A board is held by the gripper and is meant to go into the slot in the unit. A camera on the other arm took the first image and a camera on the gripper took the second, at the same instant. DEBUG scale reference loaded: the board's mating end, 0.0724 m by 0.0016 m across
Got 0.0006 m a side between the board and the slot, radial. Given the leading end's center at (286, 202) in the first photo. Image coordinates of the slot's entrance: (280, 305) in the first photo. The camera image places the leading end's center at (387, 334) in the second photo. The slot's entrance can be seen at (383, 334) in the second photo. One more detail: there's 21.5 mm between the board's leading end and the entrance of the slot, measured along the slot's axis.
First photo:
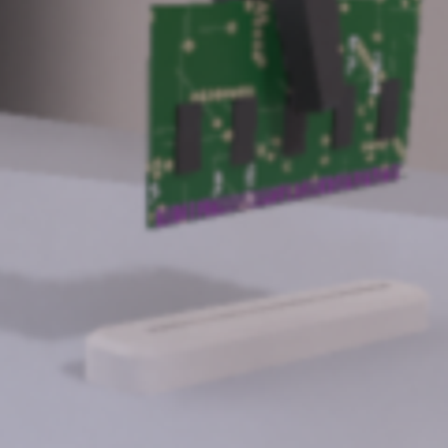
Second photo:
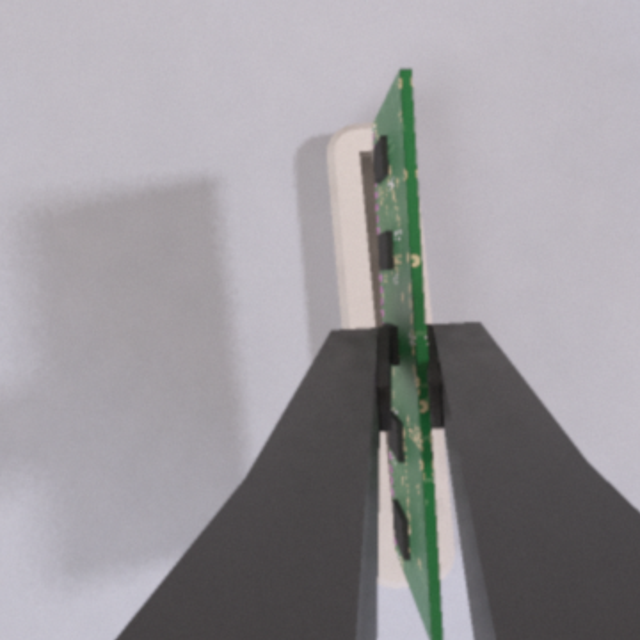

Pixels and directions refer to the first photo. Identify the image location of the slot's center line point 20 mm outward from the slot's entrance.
(287, 209)
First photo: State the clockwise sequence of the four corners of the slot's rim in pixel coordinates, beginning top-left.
(144, 328), (383, 283), (393, 286), (153, 331)
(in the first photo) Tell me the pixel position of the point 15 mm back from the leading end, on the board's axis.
(291, 128)
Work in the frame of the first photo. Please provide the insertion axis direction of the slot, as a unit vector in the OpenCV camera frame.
[-0.05, 0.96, 0.29]
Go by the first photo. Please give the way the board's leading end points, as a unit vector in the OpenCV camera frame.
[-0.04, 0.92, 0.38]
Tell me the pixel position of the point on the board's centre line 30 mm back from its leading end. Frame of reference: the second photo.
(411, 347)
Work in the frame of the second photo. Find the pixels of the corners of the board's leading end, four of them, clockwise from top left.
(372, 133), (381, 133), (403, 539), (393, 540)
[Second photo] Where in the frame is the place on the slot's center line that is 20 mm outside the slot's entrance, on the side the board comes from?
(387, 333)
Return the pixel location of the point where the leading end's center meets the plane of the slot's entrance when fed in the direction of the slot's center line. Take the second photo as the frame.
(383, 336)
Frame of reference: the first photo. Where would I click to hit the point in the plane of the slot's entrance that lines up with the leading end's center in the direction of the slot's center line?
(279, 305)
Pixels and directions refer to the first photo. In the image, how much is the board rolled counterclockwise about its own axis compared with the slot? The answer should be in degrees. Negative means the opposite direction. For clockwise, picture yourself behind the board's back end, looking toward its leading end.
-2
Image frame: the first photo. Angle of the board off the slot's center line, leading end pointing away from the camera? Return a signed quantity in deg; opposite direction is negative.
6
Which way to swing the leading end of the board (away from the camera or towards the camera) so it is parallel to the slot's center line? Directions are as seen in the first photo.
towards
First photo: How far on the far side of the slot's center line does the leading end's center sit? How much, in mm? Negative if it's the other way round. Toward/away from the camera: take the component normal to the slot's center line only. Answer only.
-0.2
